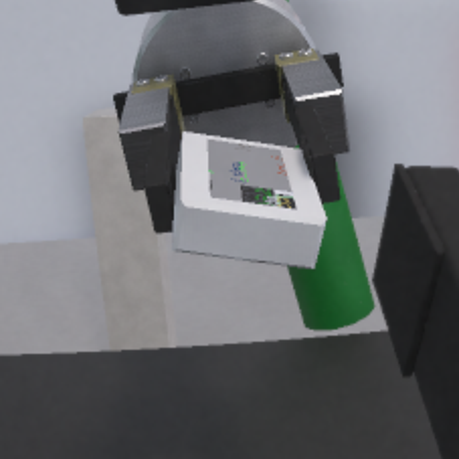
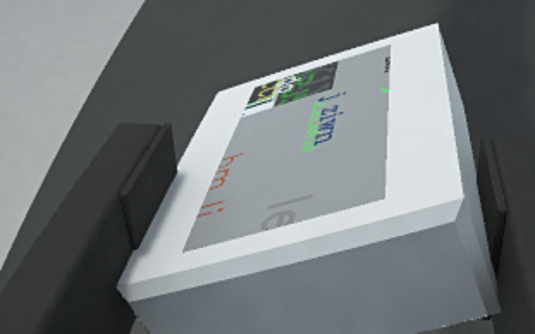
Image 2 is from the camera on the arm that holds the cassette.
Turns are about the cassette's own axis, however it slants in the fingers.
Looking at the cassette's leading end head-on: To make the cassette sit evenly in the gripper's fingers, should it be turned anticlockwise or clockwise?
anticlockwise
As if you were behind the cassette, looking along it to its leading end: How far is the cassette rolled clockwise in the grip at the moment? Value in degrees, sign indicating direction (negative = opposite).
-20
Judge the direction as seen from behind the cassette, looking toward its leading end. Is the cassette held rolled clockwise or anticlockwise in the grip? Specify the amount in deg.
20° anticlockwise
